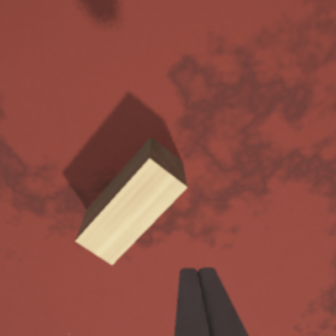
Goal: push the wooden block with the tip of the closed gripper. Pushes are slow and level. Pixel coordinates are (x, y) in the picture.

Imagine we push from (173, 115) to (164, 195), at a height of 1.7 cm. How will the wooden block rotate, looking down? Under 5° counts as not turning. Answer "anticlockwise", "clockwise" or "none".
clockwise
